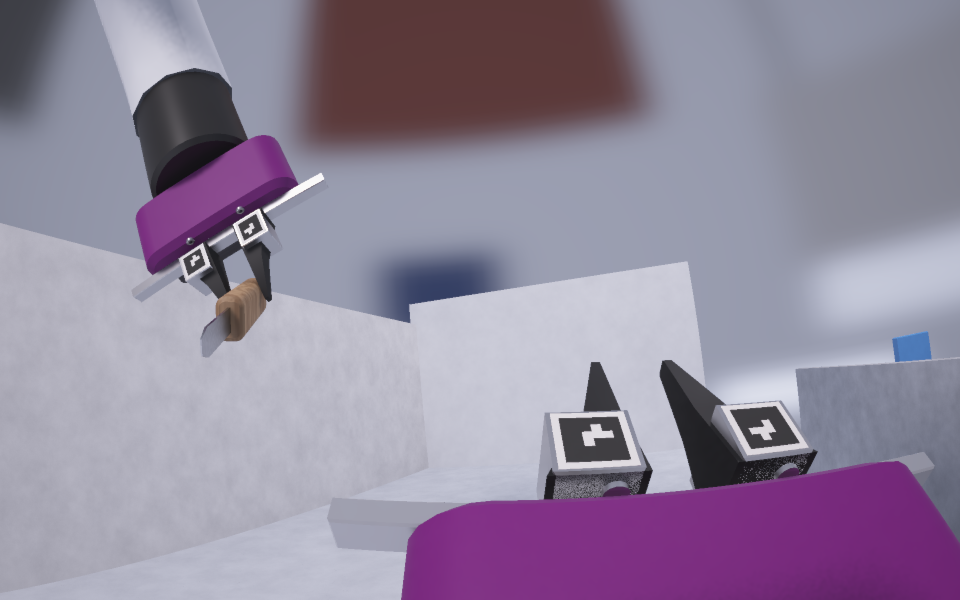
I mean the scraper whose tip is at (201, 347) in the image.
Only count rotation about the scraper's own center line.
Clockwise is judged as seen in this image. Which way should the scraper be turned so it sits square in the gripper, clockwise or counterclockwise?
Counterclockwise

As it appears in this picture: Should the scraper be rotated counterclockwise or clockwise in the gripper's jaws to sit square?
Counterclockwise

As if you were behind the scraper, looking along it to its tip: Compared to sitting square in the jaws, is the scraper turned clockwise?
No

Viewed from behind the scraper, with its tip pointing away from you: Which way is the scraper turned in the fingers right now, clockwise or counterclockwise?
Counterclockwise
